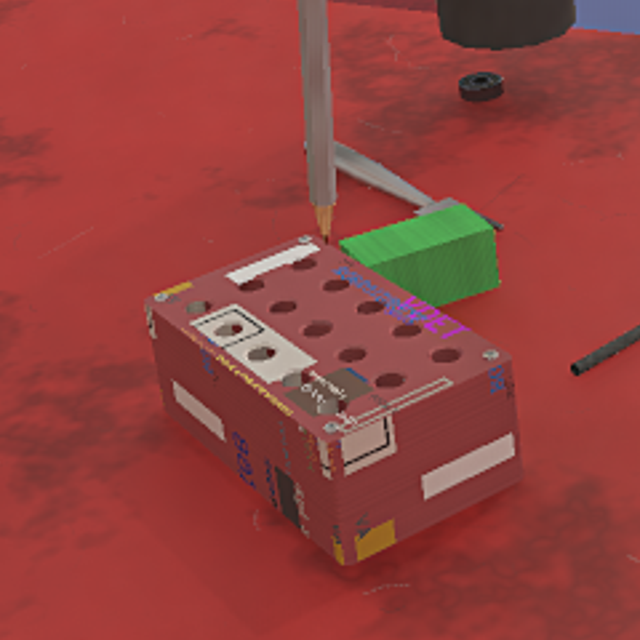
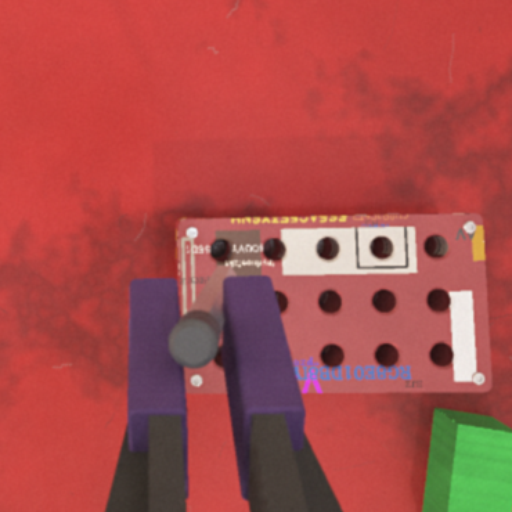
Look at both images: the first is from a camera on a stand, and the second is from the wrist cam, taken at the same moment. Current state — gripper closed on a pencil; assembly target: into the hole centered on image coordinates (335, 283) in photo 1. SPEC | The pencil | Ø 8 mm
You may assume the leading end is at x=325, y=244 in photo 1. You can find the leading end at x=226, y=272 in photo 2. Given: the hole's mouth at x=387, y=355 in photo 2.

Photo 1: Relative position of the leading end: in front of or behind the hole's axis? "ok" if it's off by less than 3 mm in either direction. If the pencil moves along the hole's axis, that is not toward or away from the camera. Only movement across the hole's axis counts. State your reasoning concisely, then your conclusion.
Photo 1: leading end at x=325, y=244, hole at x=335, y=283
Photo 2: leading end at x=226, y=272, hole at x=387, y=355
Let g be the gap along the axis, d the offset away from photo 1's camera, and s the offset to the right in photo 1
s ≈ -1.3 mm
In photo 1 it looks 11.9 mm out along the axis: 0.88 g + 0.47 d = 11.9
In photo 2 it looks -54.9 mm out along the axis: 0.34 g + 0.94 d + 0.08 s = -54.9
Solving: g = 55.3 mm, d = -78.3 mm
Final answer: in front
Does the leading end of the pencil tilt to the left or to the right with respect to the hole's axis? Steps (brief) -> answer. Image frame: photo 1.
Leading end at x=325, y=244
50 mm back along its center line: x=317, y=97
If it were straight, that would be at x=303, y=89
The difference has a component of 12.5 px to the right
At about 3.49 px/mm, that's 12.5 / 3.49 = 3.6 mm
Its tail end leans asin(3.6 / 50) = 4° that way, so its leading end points to the left
Final answer: left
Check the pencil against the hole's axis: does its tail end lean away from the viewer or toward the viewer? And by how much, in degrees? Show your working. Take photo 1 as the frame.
Leading end at x=325, y=244
50 mm back along its center line: x=317, y=97
If it were straight, that would be at x=303, y=89
The difference has a component of 7.9 px toward the viewer
At about 1.31 px/mm, that's 7.9 / 1.31 = 6.0 mm
Its tail end leans asin(6.0 / 50) = 7° that way, so its leading end points away from the viewer
Final answer: 7° toward
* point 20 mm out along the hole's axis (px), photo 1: x=328, y=232
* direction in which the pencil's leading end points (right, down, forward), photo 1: [0.07, 0.88, 0.46]
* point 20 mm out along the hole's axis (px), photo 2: x=404, y=366
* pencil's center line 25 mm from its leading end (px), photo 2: x=223, y=279
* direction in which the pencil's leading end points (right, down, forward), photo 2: [0.20, 0.06, 0.98]
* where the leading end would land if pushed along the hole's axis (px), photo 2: x=213, y=260
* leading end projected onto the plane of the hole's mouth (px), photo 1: x=348, y=404
